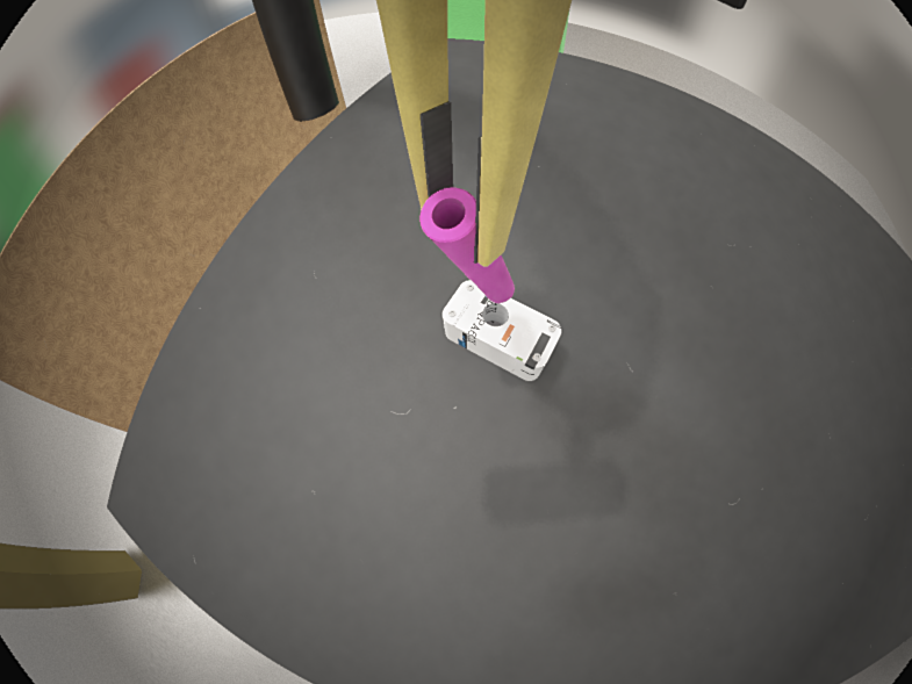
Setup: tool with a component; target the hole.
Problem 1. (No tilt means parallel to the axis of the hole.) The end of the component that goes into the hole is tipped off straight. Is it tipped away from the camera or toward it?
away
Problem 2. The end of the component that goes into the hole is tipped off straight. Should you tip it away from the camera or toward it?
toward
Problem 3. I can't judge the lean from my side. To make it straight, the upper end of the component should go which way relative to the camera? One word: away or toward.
away
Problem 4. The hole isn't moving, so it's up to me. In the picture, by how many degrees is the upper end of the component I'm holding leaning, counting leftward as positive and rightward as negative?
9°
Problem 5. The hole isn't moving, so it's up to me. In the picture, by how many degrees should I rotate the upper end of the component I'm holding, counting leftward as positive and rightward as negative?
-9°
